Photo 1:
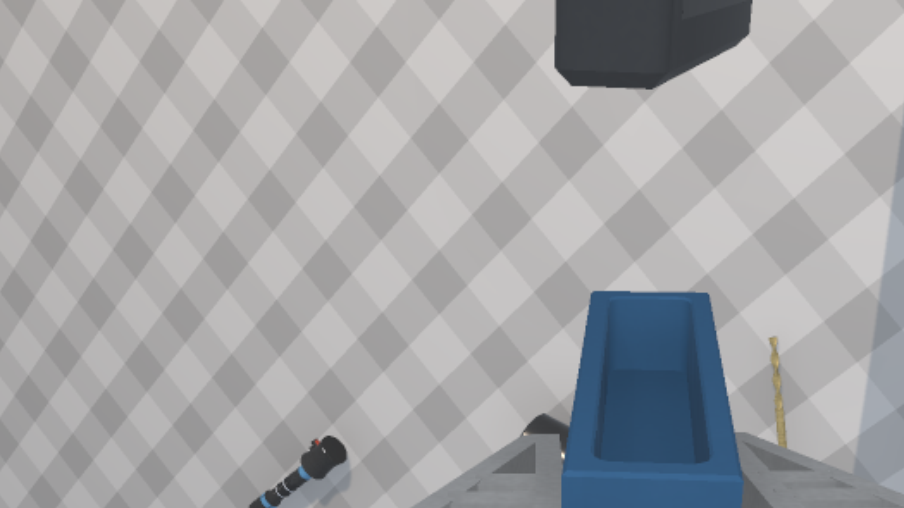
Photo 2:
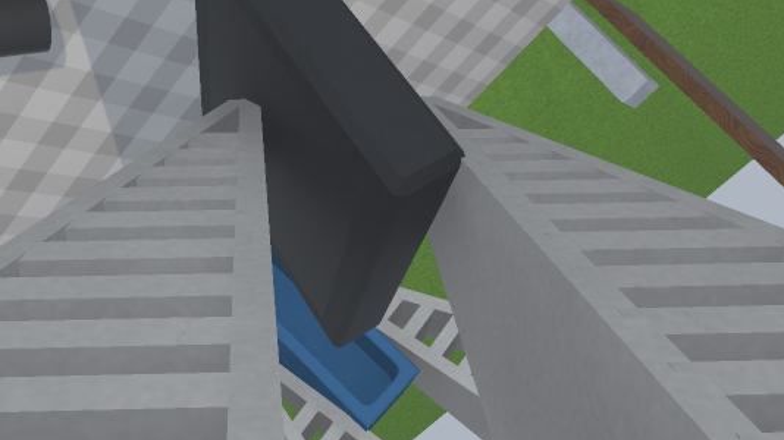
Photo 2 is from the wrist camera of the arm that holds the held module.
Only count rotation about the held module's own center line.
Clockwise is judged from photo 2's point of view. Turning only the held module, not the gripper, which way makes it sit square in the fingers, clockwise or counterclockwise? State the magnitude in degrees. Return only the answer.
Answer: Clockwise, 30 degrees
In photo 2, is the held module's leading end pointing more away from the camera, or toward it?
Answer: Away
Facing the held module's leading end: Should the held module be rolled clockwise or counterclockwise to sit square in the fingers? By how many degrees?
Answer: Counterclockwise, 30 degrees
